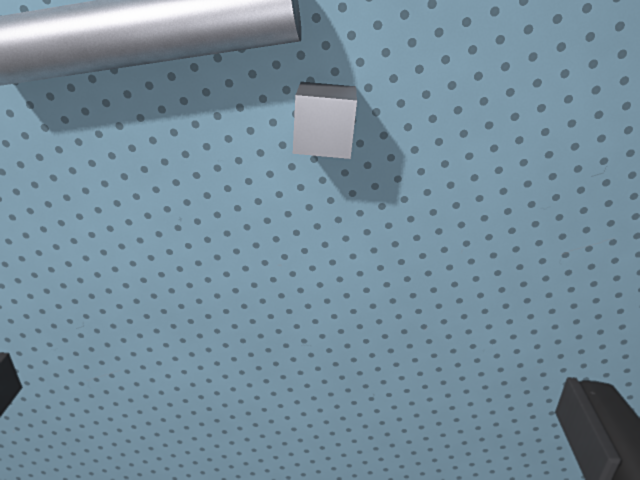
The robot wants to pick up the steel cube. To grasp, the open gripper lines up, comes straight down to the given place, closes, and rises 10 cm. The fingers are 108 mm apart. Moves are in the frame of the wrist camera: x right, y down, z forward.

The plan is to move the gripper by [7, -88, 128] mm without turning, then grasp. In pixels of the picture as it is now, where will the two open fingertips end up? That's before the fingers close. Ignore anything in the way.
[201, 104] and [439, 110]

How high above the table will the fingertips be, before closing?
15 mm

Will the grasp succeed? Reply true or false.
true
